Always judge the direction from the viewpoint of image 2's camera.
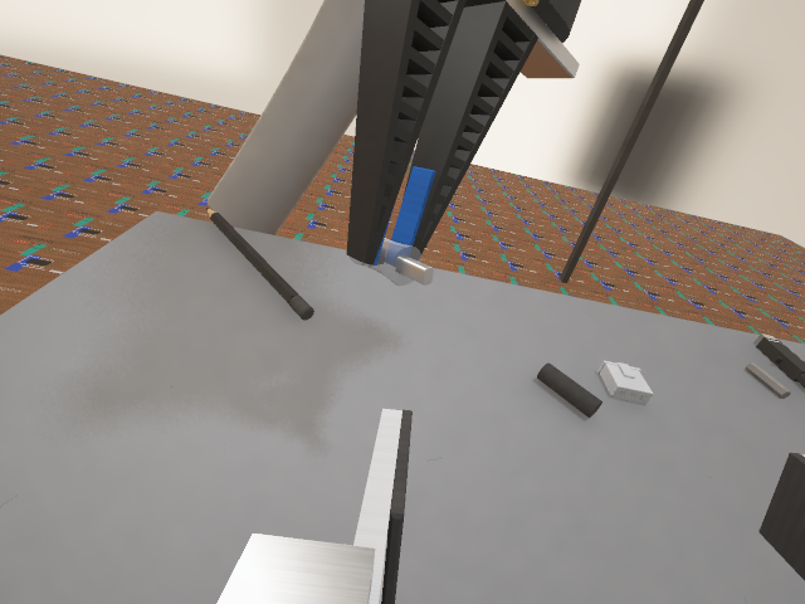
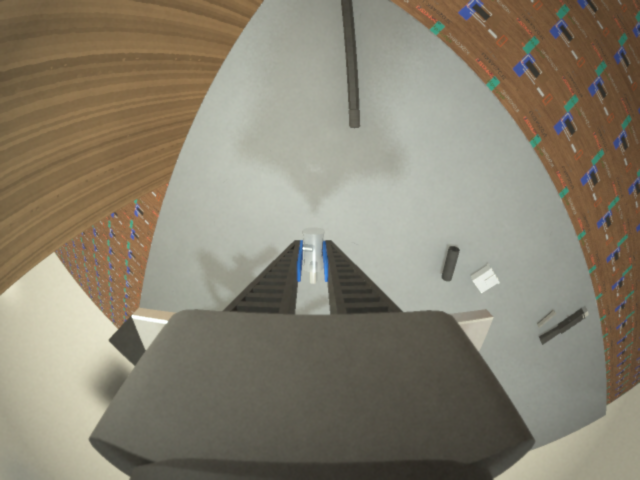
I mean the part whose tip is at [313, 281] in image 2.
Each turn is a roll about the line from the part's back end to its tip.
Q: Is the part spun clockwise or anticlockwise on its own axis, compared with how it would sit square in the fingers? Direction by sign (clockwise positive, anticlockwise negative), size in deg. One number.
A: 17

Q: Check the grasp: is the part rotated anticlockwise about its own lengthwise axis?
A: no
